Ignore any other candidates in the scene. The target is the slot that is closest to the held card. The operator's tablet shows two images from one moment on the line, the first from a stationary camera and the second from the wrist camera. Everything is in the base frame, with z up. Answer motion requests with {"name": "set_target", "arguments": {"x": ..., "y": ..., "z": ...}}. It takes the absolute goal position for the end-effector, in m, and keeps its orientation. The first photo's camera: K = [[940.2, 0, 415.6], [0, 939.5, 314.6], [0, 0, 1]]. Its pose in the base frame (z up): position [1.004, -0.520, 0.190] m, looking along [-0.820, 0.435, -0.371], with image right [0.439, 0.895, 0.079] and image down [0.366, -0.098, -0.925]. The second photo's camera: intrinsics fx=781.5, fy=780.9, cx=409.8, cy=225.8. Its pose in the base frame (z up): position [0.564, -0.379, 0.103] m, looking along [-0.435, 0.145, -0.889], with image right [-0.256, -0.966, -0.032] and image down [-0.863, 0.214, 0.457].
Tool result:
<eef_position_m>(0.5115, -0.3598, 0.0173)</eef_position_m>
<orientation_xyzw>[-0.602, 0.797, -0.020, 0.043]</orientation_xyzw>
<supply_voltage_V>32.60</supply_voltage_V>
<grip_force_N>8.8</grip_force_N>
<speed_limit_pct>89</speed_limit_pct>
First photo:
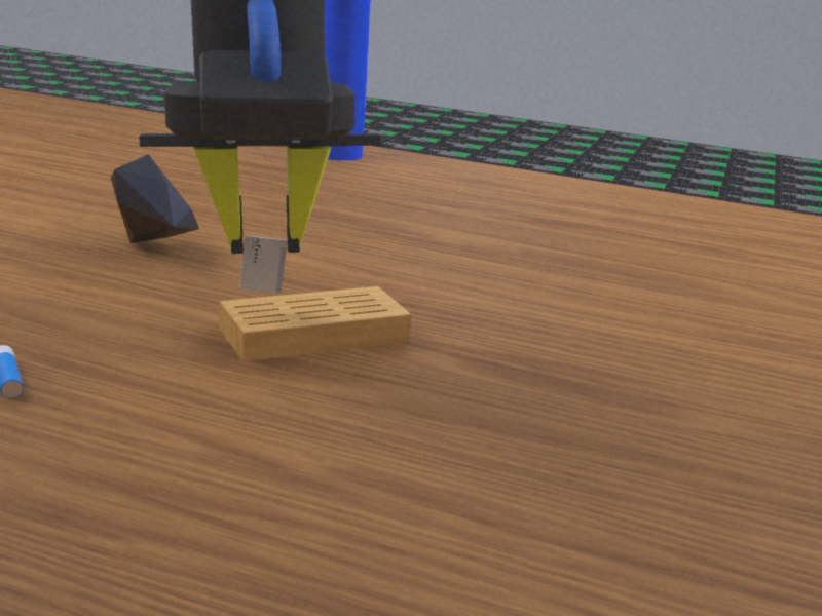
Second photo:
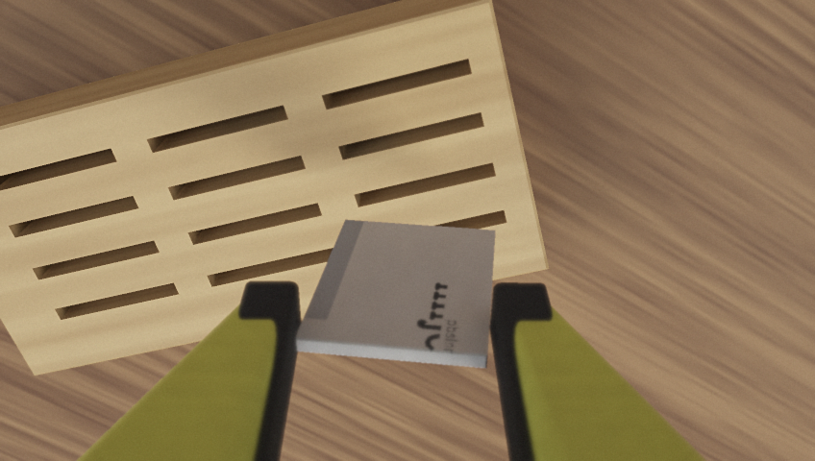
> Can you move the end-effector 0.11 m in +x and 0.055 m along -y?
{"name": "set_target", "arguments": {"x": 0.6215, "y": -0.4148, "z": 0.0173}}
